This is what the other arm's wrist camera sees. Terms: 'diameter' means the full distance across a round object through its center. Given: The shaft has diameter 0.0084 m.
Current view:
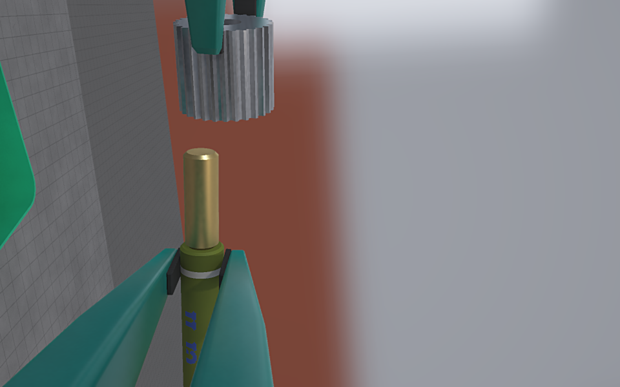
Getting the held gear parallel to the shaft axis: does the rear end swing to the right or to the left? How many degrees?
right, 3 deg
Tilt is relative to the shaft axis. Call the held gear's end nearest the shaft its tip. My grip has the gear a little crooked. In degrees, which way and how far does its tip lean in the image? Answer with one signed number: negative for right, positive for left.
-3°
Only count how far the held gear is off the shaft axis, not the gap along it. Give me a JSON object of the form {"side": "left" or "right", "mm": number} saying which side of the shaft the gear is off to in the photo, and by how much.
{"side": "right", "mm": 7}
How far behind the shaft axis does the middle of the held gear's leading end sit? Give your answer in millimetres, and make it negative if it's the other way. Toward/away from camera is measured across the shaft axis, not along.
14
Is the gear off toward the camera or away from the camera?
away from the camera
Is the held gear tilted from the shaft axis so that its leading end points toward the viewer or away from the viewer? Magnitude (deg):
away, 6 deg
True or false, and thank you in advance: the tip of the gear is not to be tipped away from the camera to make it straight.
True
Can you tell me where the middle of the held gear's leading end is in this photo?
(227, 107)
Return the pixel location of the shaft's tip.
(200, 151)
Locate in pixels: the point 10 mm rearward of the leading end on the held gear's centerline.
(225, 68)
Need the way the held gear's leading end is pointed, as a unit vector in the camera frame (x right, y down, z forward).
[-0.01, 0.91, 0.42]
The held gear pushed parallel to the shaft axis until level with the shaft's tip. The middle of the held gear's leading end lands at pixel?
(227, 137)
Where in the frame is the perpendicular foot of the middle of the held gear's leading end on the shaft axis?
(200, 118)
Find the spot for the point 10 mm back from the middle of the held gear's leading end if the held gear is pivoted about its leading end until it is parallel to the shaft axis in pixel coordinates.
(227, 68)
